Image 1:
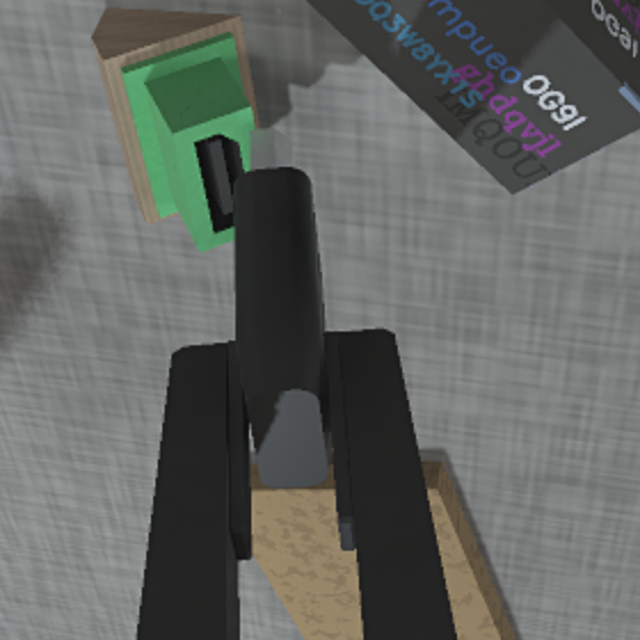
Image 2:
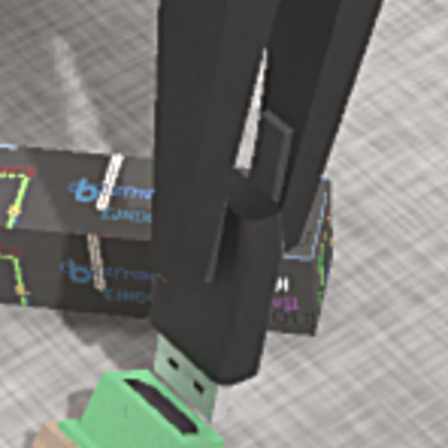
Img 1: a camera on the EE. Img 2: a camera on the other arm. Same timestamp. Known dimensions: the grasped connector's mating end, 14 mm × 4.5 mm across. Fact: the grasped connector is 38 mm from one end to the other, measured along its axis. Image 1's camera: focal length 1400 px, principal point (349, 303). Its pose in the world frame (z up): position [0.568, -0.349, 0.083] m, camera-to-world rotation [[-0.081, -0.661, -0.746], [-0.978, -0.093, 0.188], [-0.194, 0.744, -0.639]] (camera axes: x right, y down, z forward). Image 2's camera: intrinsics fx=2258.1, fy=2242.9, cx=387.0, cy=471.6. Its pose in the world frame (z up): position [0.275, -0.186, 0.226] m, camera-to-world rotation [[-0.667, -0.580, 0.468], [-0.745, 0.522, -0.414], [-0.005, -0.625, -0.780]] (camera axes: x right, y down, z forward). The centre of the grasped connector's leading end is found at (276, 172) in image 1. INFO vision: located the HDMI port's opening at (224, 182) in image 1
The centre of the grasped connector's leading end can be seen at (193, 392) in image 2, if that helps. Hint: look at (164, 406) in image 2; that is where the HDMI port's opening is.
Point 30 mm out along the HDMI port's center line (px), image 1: (327, 362)
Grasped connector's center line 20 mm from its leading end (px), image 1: (282, 303)
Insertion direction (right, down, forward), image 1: [-0.40, -0.66, 0.63]
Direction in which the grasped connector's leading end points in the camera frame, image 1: [-0.07, -0.75, 0.66]
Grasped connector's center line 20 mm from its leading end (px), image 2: (213, 287)
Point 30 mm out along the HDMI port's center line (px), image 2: (245, 232)
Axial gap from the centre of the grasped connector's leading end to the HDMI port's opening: 1.9 mm
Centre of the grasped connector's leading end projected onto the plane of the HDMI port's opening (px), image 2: (189, 403)
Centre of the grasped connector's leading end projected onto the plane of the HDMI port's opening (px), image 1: (270, 163)
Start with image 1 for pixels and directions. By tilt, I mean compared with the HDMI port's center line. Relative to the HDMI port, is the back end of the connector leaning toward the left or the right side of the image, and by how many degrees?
Toward the left side, 20 degrees
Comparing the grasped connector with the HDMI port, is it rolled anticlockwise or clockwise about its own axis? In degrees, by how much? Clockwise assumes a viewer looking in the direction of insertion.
1° clockwise
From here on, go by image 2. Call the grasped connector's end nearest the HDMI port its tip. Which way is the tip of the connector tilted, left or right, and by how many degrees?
Right, 11 degrees
